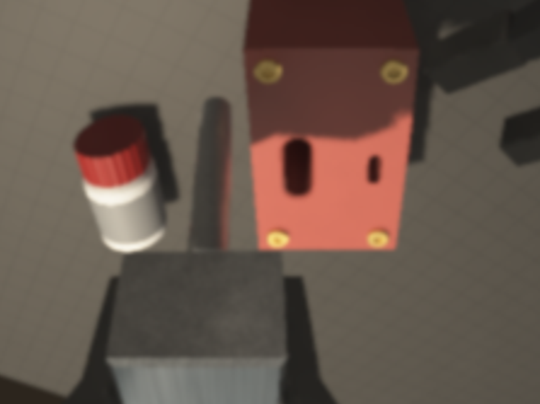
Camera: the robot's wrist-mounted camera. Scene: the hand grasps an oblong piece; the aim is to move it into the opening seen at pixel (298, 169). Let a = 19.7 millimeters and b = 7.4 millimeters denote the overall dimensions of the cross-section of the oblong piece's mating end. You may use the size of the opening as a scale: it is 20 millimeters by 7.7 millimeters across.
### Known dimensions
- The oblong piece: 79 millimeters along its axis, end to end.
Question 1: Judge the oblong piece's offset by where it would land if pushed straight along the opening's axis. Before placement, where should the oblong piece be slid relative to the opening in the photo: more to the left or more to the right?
It should be slid more to the right.

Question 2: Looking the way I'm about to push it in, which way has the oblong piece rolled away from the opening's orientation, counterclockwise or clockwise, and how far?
Clockwise, 4°.

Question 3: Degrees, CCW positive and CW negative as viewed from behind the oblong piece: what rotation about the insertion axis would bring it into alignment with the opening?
4°

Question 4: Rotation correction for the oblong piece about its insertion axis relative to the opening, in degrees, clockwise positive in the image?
-4

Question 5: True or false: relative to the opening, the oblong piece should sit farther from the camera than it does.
True

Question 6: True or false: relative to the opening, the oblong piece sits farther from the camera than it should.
False

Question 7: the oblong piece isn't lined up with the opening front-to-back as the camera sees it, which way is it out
forward, toward the camera

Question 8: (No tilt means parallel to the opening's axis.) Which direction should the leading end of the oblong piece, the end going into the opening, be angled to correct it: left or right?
right
